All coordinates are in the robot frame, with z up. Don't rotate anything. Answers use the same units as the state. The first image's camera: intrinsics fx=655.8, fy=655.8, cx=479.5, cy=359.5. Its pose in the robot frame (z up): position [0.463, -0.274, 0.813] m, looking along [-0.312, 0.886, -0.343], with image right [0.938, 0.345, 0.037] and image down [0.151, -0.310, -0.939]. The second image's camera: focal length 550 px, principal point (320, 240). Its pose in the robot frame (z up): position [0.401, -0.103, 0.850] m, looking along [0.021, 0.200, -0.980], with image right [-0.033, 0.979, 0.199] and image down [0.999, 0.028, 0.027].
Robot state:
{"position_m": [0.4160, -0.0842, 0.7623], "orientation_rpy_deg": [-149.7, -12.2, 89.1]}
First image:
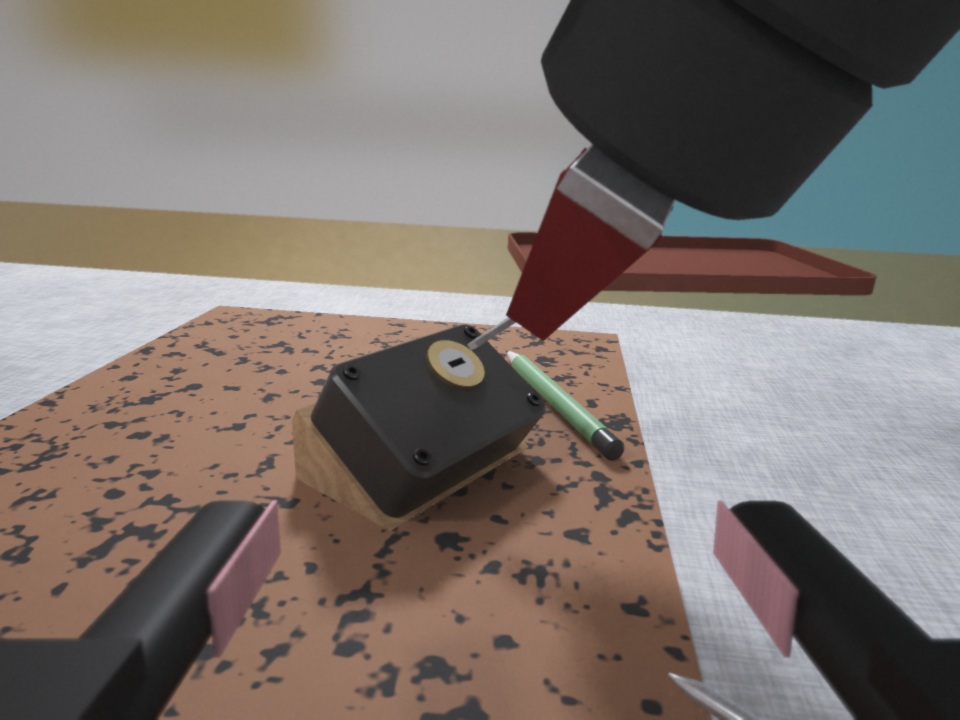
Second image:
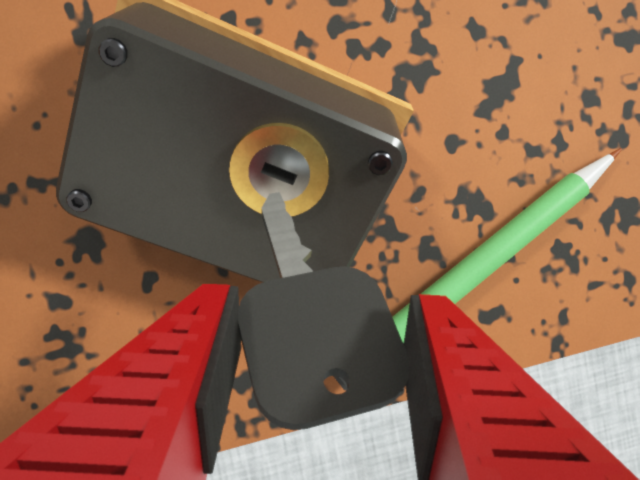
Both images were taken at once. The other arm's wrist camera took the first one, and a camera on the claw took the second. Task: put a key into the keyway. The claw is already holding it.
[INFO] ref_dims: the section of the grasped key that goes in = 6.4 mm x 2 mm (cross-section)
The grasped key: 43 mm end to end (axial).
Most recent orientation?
[-149.7, -12.2, 89.1]

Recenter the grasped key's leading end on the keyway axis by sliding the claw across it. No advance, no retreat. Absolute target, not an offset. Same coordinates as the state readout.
[0.4152, -0.0840, 0.7628]
